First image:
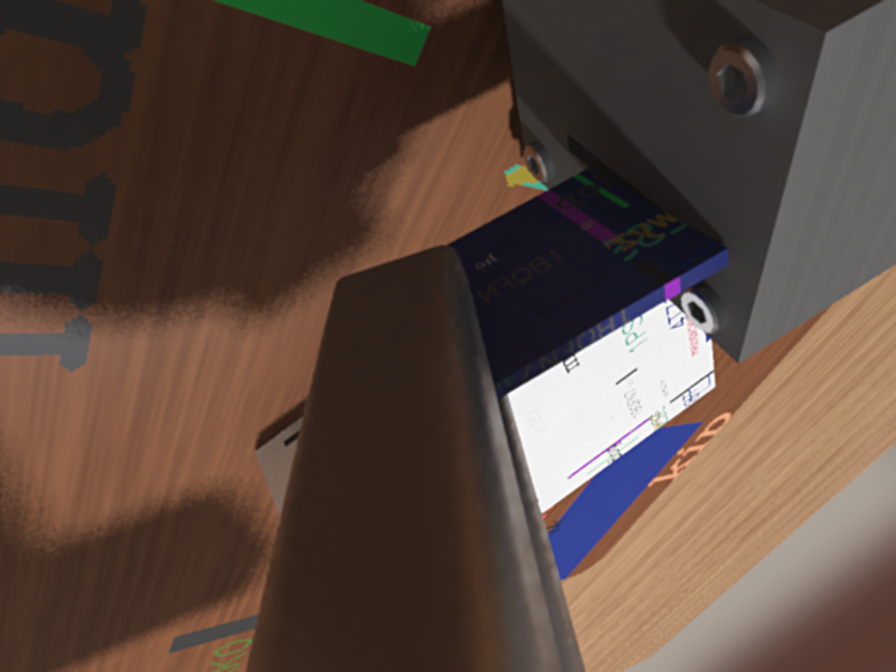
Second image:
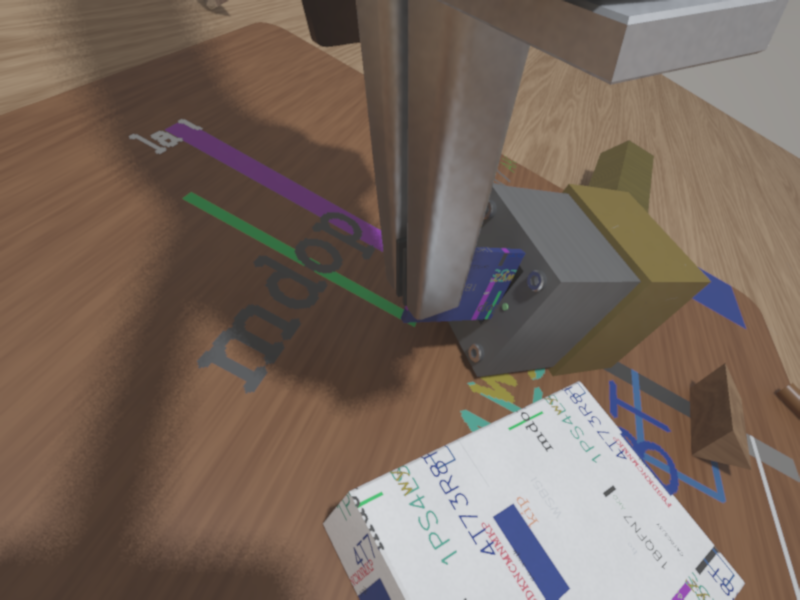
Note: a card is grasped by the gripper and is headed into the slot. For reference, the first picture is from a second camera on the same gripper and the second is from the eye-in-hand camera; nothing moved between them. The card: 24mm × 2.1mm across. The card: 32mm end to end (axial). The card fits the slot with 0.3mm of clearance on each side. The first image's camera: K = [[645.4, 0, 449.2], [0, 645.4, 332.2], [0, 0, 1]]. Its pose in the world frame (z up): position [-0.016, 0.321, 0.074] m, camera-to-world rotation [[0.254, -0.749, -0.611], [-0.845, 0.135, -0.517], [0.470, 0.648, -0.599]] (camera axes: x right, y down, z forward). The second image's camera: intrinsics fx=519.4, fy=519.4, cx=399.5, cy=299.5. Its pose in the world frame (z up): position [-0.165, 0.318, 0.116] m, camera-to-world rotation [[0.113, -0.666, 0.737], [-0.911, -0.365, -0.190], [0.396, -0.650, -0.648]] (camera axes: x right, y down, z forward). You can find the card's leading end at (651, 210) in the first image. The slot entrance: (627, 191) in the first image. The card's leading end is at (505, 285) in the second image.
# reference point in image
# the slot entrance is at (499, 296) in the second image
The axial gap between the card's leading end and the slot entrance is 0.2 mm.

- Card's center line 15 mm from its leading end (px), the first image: (540, 272)
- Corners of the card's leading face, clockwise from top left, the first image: (589, 167), (729, 247), (729, 263), (591, 181)
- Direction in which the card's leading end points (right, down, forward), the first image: [0.86, -0.49, 0.14]
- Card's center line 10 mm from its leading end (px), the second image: (480, 285)
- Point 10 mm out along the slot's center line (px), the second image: (473, 296)
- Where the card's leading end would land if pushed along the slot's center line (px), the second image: (506, 285)
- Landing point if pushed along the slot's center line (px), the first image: (653, 209)
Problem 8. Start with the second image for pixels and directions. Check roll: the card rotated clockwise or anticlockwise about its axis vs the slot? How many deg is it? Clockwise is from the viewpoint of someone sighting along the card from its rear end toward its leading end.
11° anticlockwise
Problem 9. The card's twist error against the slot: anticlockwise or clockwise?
The twist error is anticlockwise.
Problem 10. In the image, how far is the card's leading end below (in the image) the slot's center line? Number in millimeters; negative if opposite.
-3.2
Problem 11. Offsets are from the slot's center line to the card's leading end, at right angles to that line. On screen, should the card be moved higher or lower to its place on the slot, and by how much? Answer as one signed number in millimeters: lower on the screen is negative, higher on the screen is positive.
-3.2 mm
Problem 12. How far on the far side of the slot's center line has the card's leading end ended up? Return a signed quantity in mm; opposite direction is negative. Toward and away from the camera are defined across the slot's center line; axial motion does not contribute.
-3.2
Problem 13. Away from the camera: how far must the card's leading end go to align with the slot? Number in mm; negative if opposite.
3.2
